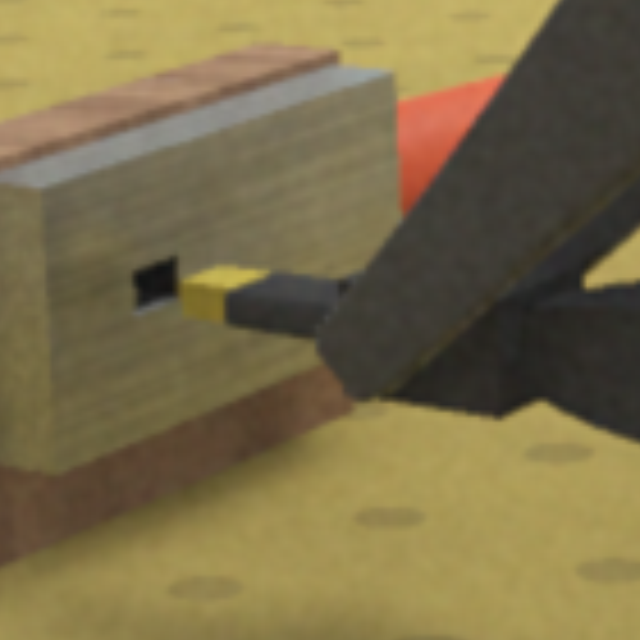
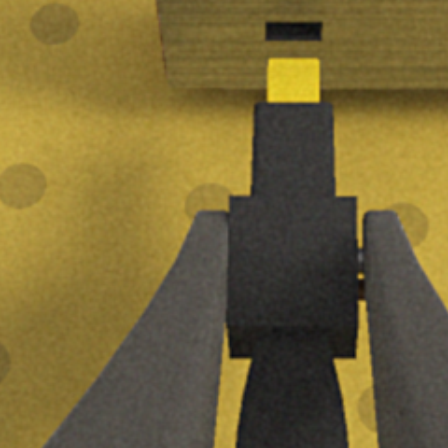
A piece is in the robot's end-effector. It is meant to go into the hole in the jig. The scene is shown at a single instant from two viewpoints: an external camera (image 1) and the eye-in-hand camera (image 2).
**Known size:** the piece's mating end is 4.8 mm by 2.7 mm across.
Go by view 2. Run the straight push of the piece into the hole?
Yes. It's lined up and straight, so guide it straight in.
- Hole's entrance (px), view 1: (156, 284)
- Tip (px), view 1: (200, 291)
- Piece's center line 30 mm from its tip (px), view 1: (564, 343)
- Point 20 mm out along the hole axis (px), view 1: (389, 318)
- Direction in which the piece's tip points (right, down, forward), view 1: [-0.76, -0.05, 0.65]
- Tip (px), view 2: (293, 65)
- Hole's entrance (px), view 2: (293, 31)
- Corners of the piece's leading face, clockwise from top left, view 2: (268, 58), (318, 58), (318, 73), (268, 72)
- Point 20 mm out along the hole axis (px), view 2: (293, 217)
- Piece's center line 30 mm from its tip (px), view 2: (292, 359)
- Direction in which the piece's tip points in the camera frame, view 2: [0.01, -0.91, 0.42]
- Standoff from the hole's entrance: 4 mm
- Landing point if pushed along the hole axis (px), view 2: (293, 31)
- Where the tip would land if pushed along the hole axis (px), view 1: (156, 284)
